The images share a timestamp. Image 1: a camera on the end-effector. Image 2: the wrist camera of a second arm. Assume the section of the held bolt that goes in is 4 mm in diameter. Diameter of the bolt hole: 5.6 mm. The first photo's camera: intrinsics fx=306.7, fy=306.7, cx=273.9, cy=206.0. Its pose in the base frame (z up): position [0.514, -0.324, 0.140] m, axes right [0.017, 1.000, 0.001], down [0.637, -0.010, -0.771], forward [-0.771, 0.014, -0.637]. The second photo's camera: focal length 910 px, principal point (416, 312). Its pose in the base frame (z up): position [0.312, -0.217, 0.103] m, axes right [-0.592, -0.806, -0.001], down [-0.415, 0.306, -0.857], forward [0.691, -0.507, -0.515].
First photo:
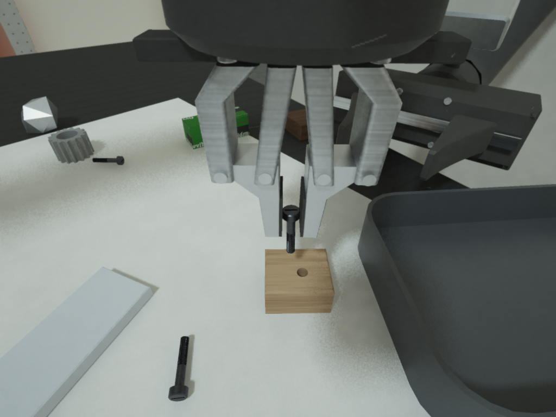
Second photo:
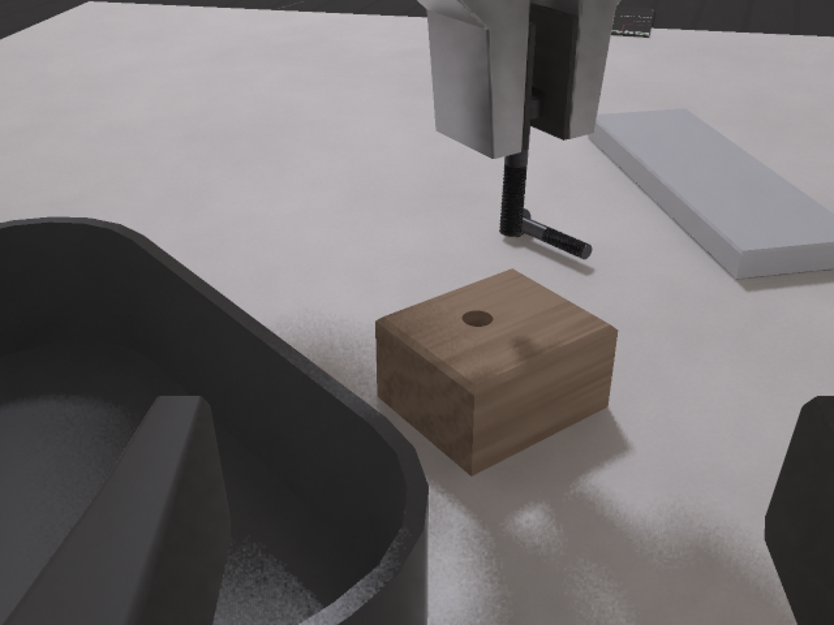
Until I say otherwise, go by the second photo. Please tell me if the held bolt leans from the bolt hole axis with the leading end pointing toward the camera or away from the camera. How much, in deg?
Toward, 1°
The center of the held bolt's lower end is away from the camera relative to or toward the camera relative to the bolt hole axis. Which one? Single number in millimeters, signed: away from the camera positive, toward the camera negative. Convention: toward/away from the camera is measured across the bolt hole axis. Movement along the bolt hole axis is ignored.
3.9
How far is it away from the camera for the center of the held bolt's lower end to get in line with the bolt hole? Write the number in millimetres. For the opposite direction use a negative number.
-3.9
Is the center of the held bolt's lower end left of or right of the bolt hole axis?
Right
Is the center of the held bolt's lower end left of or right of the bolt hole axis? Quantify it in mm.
Right, 5.1 mm
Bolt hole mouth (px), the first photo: (302, 272)
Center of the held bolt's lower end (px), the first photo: (290, 250)
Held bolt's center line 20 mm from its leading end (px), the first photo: (291, 218)
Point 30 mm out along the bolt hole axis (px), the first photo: (306, 228)
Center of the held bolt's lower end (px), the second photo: (510, 232)
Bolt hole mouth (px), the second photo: (477, 318)
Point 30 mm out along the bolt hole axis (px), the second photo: (483, 160)
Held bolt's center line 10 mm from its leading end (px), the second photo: (514, 178)
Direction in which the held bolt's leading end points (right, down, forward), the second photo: [-0.02, 0.86, 0.50]
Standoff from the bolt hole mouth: 15.4 mm
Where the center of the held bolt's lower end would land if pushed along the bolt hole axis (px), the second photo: (506, 308)
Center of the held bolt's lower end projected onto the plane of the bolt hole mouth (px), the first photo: (289, 271)
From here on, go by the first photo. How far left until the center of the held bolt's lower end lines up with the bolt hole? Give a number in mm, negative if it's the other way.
-6.4
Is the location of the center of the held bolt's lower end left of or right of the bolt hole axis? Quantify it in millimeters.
Left, 6.4 mm
